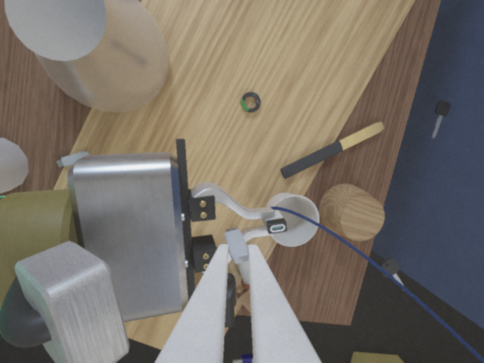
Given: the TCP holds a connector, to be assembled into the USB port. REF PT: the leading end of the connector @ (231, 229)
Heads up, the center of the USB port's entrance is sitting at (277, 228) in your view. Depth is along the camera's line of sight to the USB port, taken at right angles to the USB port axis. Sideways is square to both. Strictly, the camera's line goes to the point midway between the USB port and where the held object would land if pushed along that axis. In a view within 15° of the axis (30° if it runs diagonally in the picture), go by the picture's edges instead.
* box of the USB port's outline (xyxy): [271, 225, 283, 230]
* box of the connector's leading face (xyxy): [225, 227, 236, 231]
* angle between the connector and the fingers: 11°
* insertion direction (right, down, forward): [-0.13, -0.25, 0.96]
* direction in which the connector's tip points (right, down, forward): [-0.21, -0.31, 0.93]
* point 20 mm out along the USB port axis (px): (285, 240)
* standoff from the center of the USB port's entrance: 0.4 mm
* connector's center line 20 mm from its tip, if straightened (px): (233, 242)
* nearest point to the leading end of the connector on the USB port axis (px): (277, 228)
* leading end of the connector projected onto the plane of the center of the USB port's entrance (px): (230, 229)
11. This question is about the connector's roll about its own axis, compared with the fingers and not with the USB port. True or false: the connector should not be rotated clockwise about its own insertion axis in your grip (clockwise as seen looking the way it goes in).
False
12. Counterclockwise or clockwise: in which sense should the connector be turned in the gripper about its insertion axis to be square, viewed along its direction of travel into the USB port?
Clockwise
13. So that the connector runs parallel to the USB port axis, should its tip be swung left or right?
right
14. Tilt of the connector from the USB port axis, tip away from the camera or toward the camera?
toward
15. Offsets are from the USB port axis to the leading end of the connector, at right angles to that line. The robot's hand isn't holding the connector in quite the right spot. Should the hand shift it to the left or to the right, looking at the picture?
It should shift it to the right.
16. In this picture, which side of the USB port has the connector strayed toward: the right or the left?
It has strayed toward the left.
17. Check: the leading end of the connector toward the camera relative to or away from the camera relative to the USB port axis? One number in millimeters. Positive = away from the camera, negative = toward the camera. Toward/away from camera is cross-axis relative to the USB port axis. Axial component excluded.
-13.7
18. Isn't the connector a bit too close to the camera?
Yes
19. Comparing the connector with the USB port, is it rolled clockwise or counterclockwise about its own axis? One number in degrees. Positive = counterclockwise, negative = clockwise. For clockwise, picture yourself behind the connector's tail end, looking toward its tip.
2
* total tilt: 6°
